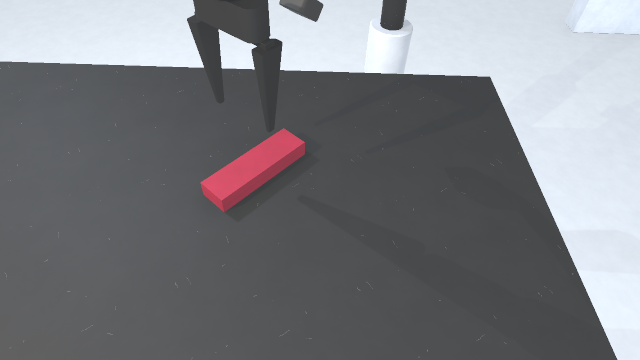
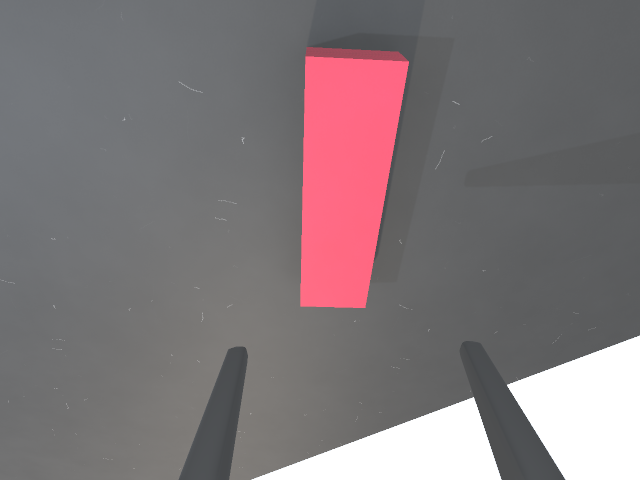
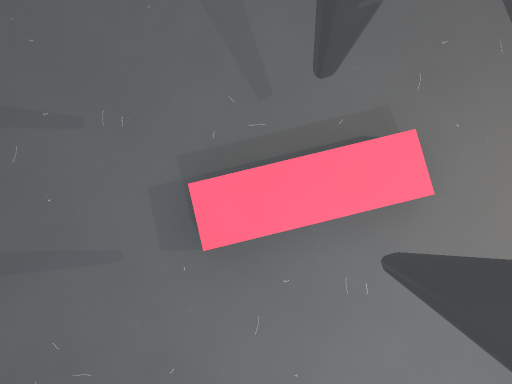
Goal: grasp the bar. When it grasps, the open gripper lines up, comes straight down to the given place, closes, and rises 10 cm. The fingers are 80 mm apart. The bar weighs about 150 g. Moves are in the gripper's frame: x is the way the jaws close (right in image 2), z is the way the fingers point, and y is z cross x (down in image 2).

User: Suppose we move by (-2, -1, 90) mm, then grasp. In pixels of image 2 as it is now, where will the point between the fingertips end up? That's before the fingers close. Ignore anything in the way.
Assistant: (337, 218)

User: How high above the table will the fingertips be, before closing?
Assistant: 21 mm

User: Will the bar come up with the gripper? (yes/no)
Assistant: yes

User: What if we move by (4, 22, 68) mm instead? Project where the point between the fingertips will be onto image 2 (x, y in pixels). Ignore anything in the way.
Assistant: (350, 272)

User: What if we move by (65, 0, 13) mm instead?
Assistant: (511, 318)

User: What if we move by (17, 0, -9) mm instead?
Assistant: (402, 369)

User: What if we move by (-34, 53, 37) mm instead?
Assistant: (283, 354)

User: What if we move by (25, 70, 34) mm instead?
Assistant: (390, 375)

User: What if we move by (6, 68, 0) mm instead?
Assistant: (361, 435)

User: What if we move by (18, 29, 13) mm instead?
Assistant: (389, 363)

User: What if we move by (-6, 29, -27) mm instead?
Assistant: (342, 463)
